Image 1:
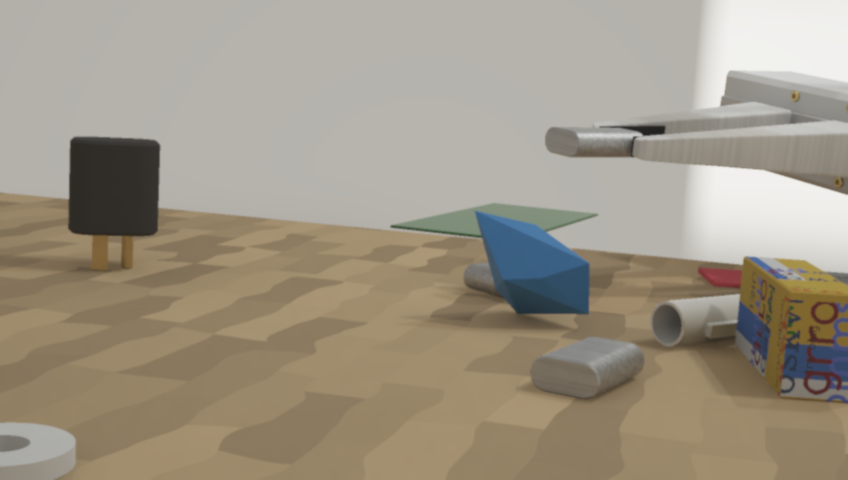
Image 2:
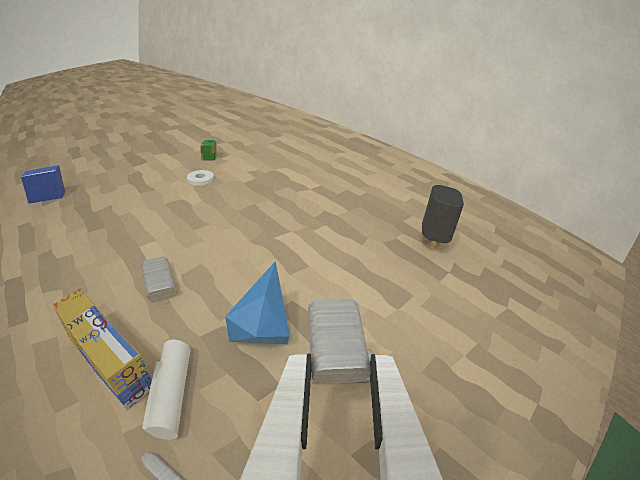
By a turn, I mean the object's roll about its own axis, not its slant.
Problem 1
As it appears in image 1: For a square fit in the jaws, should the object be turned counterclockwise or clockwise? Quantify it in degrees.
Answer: 2° clockwise
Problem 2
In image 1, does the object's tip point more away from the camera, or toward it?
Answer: toward
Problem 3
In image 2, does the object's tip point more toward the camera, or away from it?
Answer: away
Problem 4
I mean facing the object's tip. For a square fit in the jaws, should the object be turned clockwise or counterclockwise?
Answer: clockwise
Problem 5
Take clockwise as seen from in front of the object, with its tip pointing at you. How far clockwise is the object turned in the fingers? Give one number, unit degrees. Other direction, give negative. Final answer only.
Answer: -2
